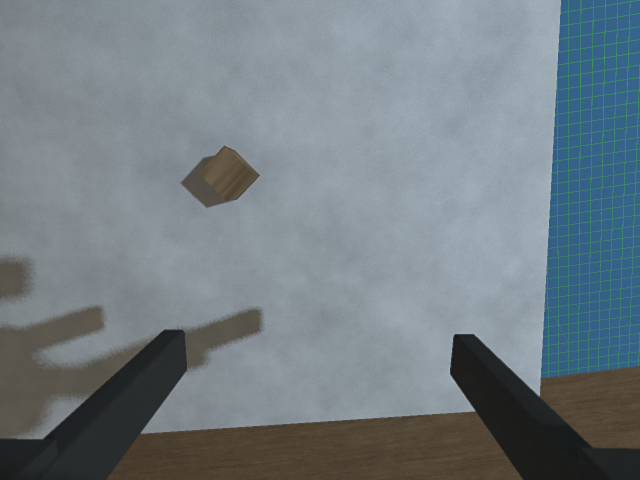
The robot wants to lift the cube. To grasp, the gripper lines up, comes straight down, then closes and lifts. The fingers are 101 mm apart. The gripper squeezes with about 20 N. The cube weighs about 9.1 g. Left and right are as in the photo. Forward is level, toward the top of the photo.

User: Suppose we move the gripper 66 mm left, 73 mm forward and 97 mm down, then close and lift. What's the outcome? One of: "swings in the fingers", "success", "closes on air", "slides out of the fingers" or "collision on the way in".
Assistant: success

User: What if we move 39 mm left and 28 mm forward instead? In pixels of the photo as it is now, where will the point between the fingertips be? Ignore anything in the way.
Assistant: (212, 283)

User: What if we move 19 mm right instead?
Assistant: (369, 352)
